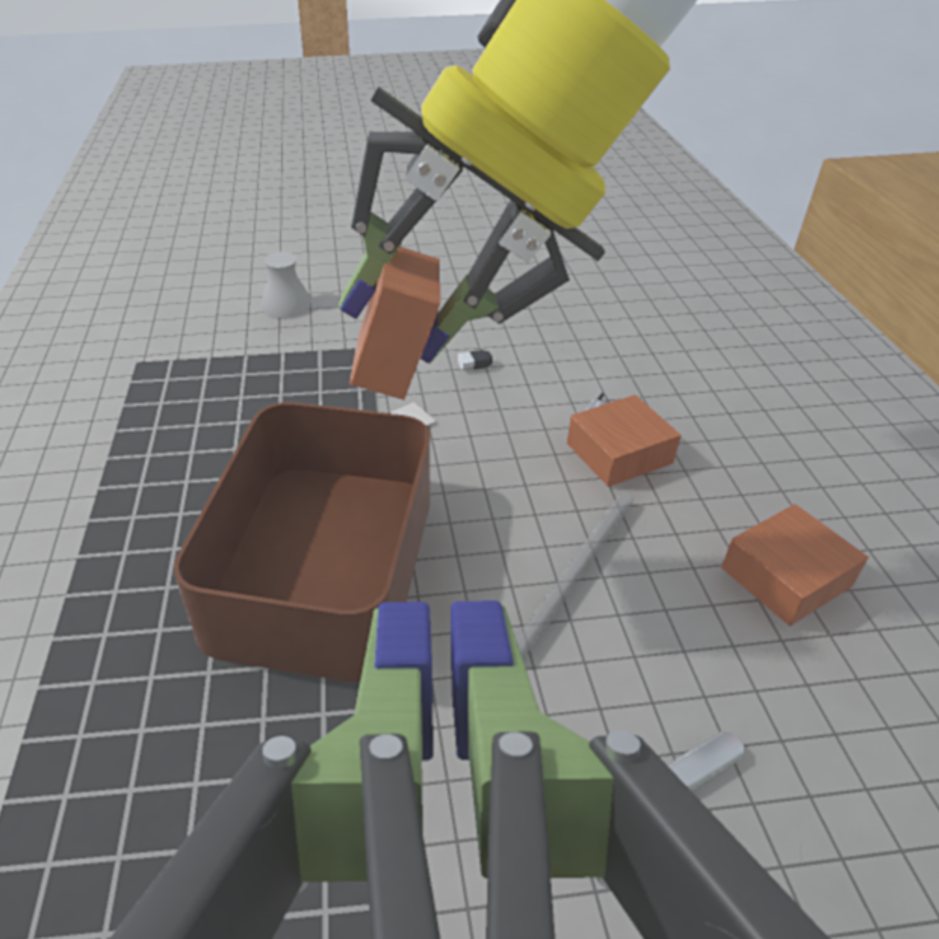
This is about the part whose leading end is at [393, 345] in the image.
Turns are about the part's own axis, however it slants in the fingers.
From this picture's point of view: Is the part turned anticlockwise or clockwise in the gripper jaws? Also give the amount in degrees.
anticlockwise, 16°
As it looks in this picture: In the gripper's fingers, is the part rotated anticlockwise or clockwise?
anticlockwise
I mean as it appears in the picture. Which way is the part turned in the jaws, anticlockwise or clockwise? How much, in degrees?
anticlockwise, 16°
